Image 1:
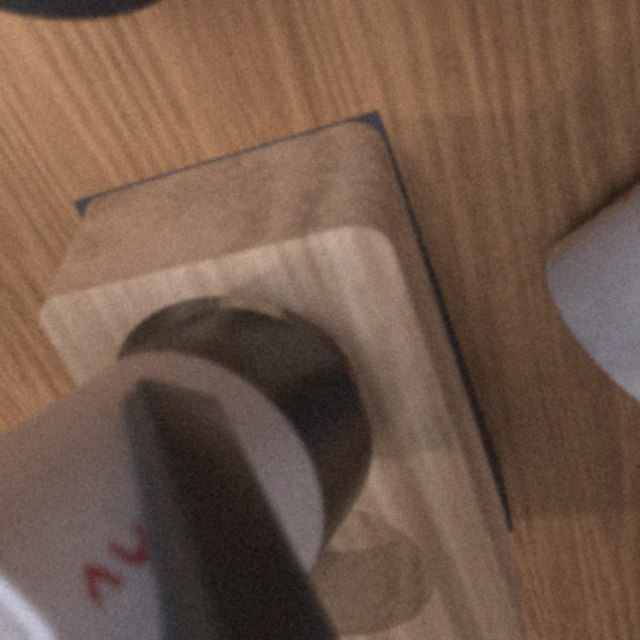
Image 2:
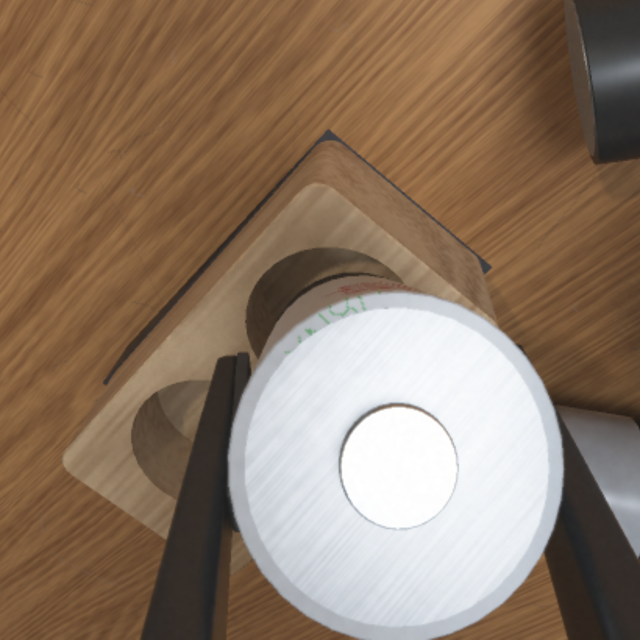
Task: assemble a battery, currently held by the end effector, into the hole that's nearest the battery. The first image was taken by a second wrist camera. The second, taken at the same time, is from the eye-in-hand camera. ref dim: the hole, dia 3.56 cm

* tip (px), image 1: [247, 423]
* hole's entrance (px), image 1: [232, 391]
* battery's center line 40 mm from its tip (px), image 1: [86, 577]
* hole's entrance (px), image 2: [331, 326]
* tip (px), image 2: [354, 360]
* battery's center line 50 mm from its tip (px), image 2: [384, 432]
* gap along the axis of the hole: 10.3 mm
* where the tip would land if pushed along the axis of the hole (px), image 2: [356, 330]
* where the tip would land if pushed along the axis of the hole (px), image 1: [254, 372]
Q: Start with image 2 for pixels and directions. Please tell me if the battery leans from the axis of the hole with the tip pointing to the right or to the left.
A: left
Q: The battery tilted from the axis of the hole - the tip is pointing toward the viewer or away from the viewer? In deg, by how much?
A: away, 26°
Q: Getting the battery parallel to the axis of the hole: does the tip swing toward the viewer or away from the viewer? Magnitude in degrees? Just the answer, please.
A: toward, 26°
